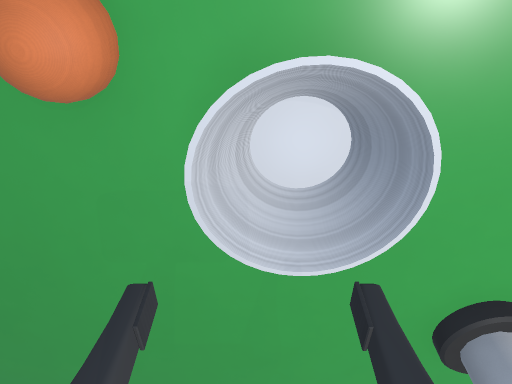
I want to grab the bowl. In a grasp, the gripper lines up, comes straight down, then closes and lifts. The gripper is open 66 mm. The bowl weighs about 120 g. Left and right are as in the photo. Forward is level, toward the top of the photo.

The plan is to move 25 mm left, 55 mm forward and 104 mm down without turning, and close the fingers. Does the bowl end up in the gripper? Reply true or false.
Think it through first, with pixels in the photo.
Open fingertips: (140, 55) and (271, 55)
Their height above the table: 25 mm
Way in: a finger hits the bowl at (276, 65).
Answer: false
